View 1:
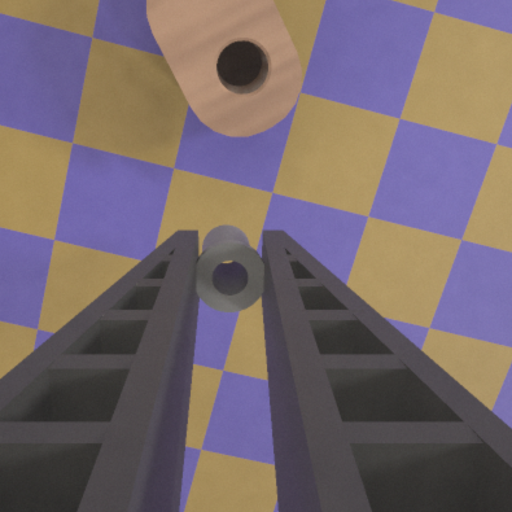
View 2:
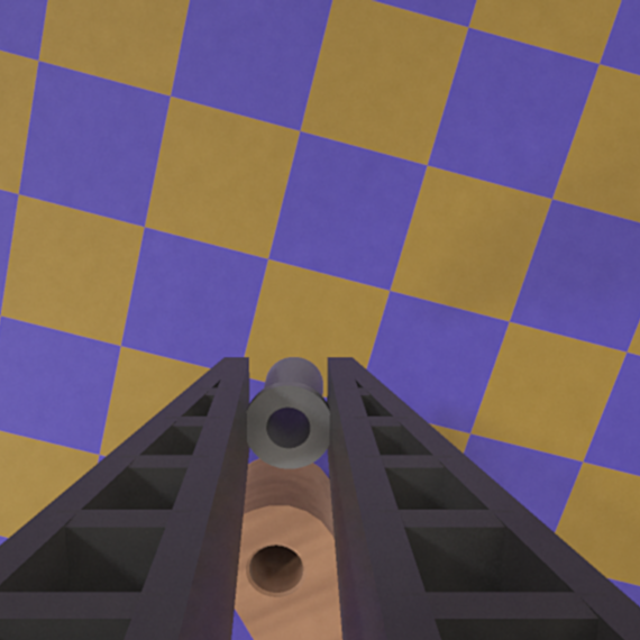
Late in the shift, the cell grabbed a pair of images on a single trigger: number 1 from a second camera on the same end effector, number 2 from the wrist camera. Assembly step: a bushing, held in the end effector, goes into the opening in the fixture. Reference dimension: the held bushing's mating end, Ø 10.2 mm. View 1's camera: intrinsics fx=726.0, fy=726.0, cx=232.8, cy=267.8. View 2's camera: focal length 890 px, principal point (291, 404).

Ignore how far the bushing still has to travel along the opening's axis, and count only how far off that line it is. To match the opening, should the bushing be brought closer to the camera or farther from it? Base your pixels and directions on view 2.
Farther
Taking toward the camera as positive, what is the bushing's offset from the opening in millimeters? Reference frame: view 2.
37.4 mm
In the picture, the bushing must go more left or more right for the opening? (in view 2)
More left
